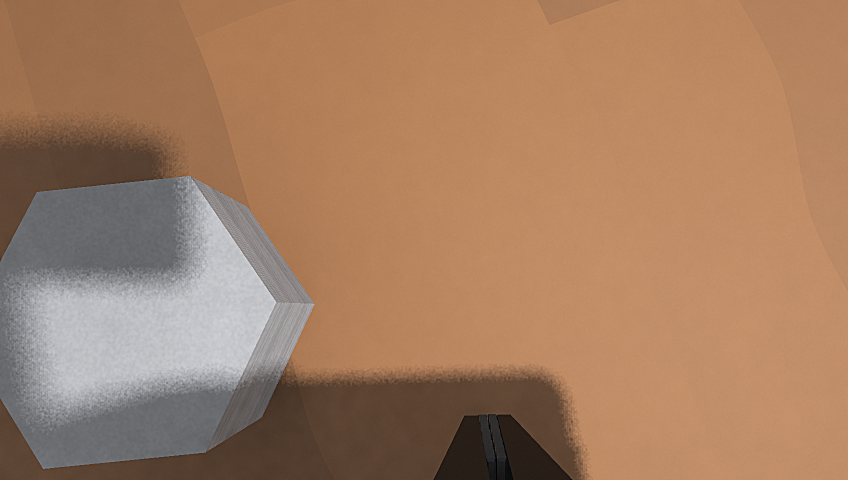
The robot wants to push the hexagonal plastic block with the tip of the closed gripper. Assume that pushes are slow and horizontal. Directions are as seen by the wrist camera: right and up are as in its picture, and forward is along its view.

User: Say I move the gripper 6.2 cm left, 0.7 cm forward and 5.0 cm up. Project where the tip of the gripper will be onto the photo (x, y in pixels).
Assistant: (212, 218)

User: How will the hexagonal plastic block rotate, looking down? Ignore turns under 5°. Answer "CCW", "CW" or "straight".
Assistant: CCW
